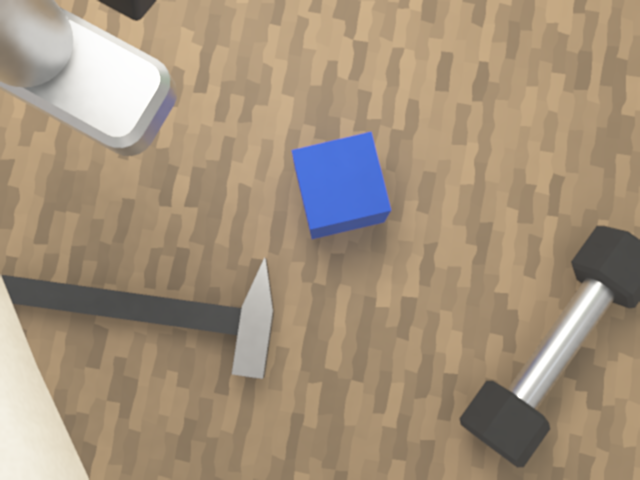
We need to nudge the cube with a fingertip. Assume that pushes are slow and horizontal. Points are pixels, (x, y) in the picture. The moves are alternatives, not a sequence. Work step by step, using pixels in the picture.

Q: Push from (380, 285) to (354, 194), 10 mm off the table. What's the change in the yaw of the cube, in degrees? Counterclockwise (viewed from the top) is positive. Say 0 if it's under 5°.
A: Center of mass: (340, 187)
Looking along the push, its line passes 10 mm right of the center of mass.
Pushing on the right turns it counterclockwise.
Answer: 20

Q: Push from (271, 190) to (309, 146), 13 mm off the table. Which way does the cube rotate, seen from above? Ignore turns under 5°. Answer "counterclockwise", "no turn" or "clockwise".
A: Center of mass: (340, 187)
Looking along the push, its line passes 40 mm left of the center of mass.
Pushing on the left turns it clockwise.
Answer: clockwise

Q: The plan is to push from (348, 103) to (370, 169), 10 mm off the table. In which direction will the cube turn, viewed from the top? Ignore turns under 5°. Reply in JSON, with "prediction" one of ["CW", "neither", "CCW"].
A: Center of mass: (340, 187)
Looking along the push, its line passes 28 mm left of the center of mass.
Pushing on the left turns it clockwise.
Answer: {"prediction": "CW"}
